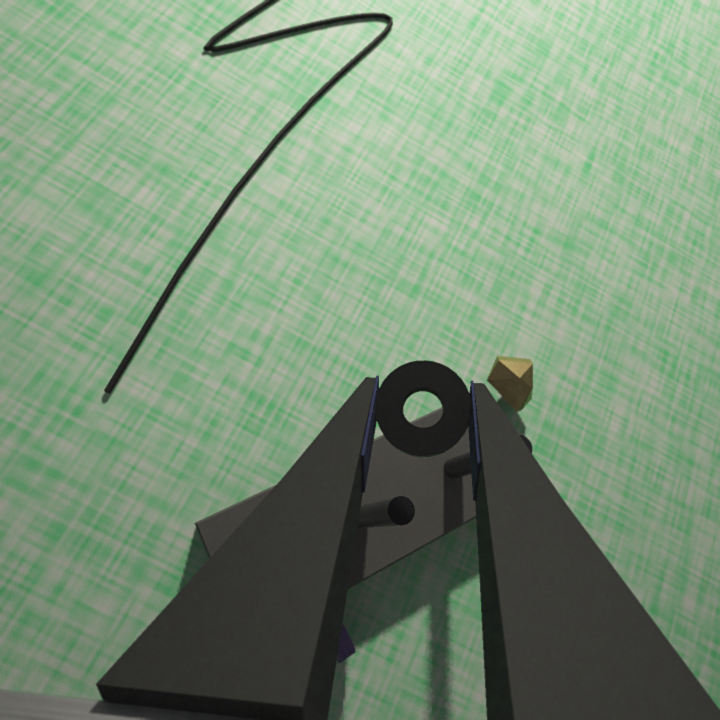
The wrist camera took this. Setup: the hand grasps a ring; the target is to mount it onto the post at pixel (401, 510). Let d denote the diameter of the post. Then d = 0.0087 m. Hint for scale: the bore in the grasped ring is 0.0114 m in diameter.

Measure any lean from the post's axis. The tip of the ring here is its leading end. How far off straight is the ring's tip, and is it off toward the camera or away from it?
19°, away from the camera

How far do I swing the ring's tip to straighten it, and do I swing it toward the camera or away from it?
19°, toward the camera

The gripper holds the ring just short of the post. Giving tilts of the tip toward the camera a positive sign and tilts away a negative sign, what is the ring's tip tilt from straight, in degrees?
-19°

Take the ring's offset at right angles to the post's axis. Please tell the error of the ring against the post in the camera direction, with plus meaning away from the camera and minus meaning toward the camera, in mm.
+12.2 mm

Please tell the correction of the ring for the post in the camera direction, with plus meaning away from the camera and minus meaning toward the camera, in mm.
-12.2 mm

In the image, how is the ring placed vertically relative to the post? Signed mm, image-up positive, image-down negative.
+24.6 mm
